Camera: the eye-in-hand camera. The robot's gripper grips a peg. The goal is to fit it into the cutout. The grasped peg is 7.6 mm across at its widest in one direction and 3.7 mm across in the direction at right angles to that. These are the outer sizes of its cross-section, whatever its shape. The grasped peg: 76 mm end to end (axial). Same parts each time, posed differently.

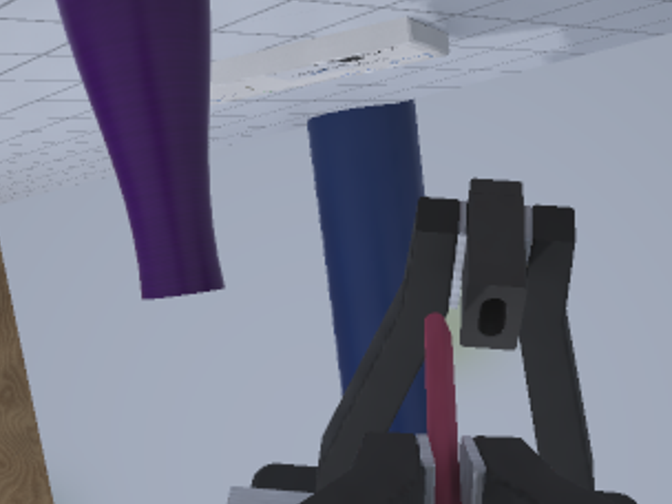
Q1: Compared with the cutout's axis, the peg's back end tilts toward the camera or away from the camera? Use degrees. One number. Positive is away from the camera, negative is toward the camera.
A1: 0

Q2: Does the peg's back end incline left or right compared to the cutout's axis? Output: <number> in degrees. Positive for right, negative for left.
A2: 4

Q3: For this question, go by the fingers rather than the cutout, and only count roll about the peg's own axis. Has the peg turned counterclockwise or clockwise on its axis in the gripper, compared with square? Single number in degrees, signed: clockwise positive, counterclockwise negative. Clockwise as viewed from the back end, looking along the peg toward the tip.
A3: -23
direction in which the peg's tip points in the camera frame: [0.04, -0.72, 0.69]
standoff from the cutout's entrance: 0.0041 m

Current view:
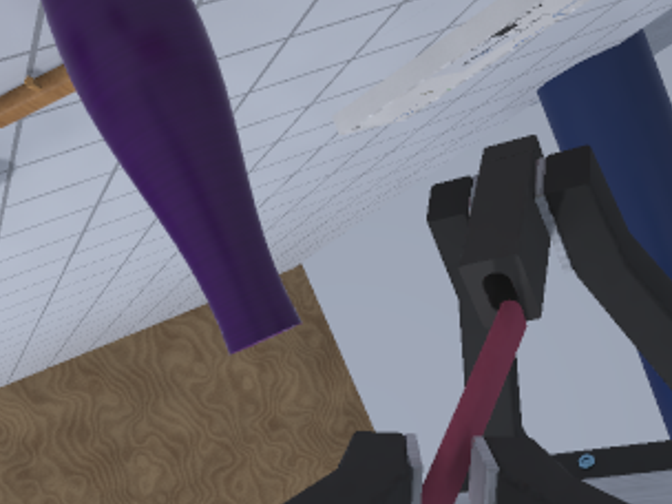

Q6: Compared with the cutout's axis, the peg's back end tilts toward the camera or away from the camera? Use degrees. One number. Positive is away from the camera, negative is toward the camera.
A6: 6

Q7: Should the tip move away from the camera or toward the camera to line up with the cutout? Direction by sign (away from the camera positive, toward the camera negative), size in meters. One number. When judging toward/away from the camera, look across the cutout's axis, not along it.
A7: -0.0041

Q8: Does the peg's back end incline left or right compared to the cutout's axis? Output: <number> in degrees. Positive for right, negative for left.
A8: -11

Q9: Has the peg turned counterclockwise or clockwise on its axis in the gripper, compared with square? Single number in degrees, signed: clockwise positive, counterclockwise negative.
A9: -22
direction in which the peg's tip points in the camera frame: [0.38, -0.78, 0.50]
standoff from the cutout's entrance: 0.0008 m

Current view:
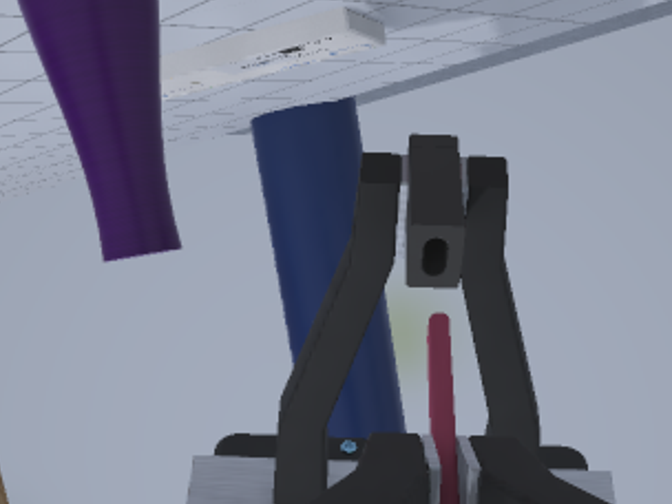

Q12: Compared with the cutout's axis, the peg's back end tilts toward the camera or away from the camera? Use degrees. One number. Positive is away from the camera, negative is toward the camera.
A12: 0

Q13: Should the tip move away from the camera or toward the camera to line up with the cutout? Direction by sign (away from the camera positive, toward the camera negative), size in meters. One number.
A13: 0.0000

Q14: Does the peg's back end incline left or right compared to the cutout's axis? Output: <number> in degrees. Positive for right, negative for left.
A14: 0

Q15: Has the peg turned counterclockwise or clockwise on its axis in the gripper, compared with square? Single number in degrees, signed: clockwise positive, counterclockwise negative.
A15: 0
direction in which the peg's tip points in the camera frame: [0.04, -0.72, 0.69]
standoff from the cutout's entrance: 0.0224 m

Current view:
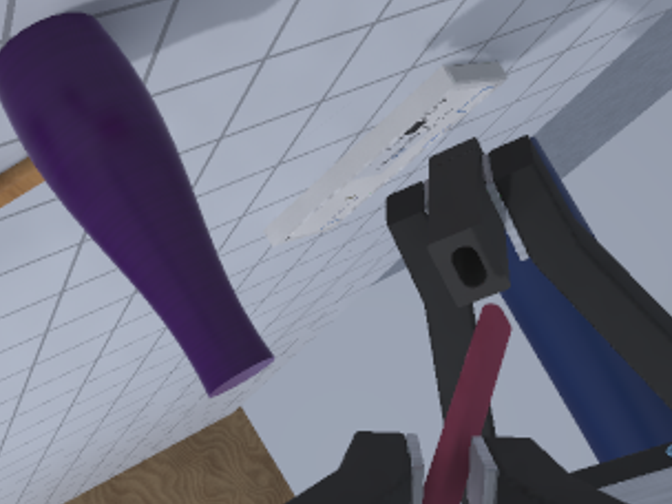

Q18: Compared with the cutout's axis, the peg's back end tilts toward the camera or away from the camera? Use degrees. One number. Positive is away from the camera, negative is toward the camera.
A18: 9

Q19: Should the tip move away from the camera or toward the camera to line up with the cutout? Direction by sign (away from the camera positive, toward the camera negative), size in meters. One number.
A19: -0.0050

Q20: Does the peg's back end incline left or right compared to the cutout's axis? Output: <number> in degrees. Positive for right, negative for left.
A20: -15

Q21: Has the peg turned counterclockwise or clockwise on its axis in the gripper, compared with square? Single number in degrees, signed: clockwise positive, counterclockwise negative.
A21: -32
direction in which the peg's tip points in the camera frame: [0.30, -0.77, 0.56]
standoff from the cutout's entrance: 0.0098 m

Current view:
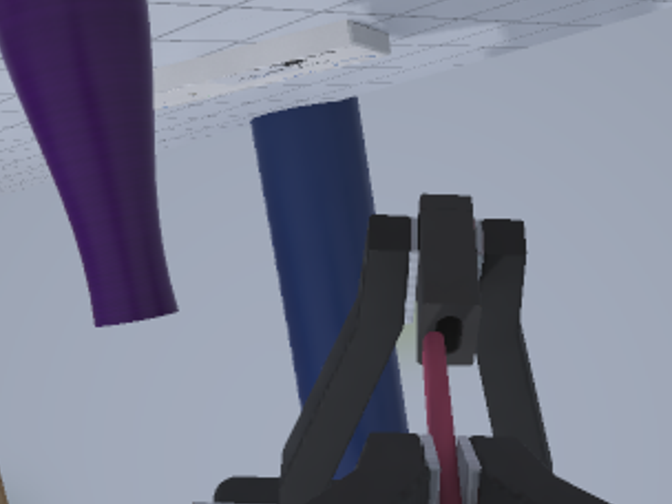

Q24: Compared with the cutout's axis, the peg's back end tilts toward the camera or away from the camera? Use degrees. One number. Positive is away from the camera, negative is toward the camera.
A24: -9

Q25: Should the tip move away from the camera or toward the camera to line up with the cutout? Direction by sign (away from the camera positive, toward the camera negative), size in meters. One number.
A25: -0.0017

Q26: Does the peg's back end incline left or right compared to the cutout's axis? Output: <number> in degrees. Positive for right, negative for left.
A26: 2

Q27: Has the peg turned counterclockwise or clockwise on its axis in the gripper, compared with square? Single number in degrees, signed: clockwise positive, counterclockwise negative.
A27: 0
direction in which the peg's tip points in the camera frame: [0.02, -0.61, 0.79]
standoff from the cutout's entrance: 0.0016 m

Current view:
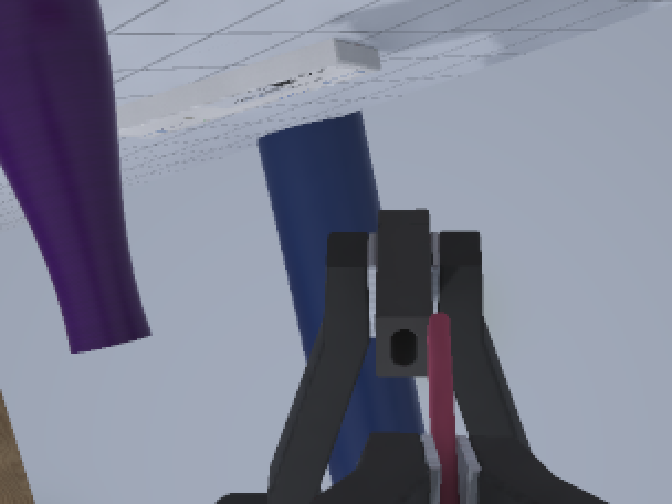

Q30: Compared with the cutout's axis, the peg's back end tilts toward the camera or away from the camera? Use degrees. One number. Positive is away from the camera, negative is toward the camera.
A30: -1

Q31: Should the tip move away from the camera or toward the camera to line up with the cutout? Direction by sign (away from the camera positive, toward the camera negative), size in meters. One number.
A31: 0.0060

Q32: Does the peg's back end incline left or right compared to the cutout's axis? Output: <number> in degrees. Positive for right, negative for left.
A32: 0

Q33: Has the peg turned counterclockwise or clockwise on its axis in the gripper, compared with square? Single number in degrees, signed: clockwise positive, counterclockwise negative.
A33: 0
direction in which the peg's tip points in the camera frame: [0.04, -0.72, 0.69]
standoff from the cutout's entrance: 0.0021 m
